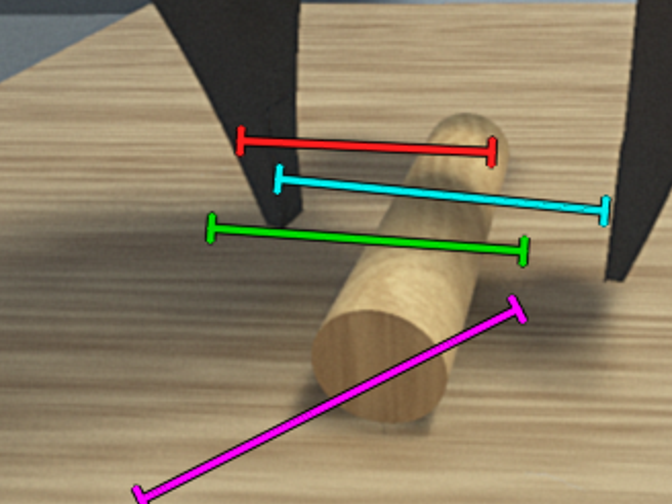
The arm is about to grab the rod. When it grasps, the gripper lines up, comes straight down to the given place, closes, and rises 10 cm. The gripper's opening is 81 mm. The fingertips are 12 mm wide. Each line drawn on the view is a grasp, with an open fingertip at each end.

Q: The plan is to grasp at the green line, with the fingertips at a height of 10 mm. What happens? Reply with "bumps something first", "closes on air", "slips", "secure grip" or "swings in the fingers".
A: secure grip
